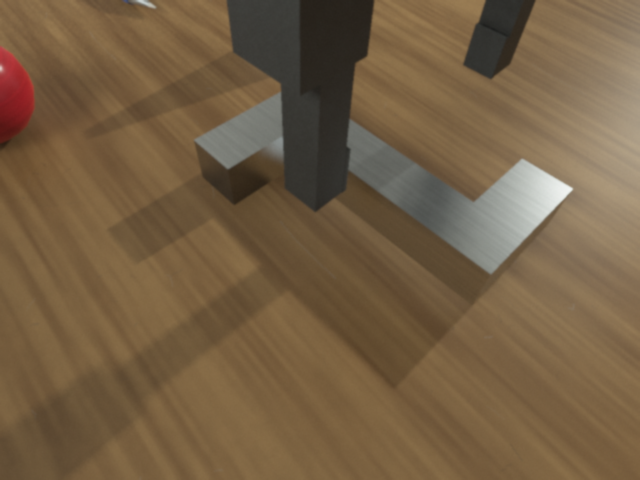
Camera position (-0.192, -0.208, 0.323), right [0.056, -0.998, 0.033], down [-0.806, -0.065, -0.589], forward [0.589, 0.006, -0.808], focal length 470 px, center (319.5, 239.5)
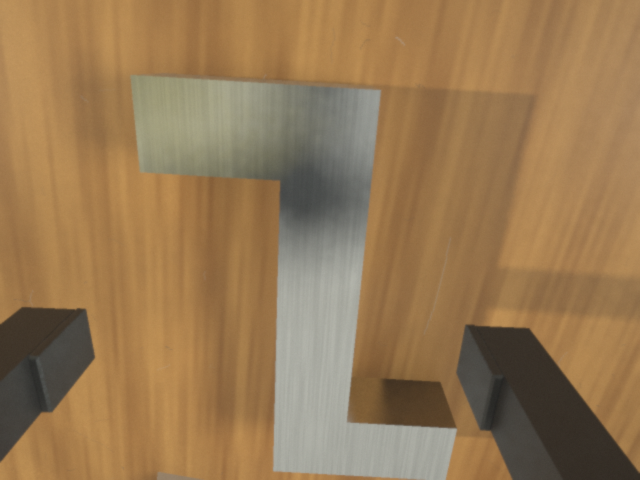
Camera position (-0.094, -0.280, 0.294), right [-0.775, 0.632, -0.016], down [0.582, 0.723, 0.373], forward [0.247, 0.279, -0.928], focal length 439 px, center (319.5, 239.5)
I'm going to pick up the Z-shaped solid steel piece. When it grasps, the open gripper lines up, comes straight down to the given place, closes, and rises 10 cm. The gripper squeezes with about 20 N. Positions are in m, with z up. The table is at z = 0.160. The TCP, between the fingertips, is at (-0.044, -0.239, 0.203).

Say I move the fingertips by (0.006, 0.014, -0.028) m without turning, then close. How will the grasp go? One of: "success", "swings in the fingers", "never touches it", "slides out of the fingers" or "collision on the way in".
success

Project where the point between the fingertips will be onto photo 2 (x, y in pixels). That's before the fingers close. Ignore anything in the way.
(299, 328)

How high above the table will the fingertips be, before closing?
0.016 m

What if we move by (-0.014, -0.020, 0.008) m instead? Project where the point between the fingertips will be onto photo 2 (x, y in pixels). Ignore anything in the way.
(258, 267)

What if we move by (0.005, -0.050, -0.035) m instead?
(164, 165)

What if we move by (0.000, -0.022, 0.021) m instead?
(186, 329)

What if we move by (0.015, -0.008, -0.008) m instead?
(218, 332)

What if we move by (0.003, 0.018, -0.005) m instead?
(314, 380)
